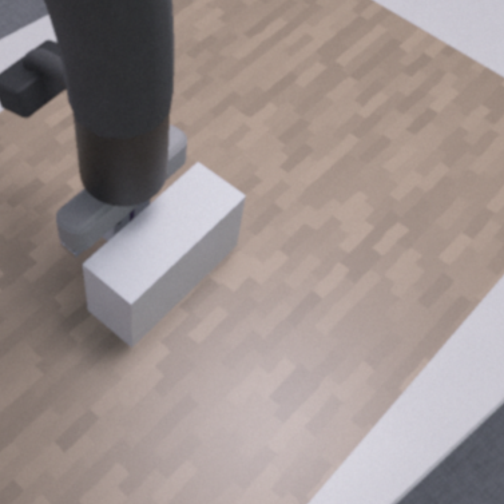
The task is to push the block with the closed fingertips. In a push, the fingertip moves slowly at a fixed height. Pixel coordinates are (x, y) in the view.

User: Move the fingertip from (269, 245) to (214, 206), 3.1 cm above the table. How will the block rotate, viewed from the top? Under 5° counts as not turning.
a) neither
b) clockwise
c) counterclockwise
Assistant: c
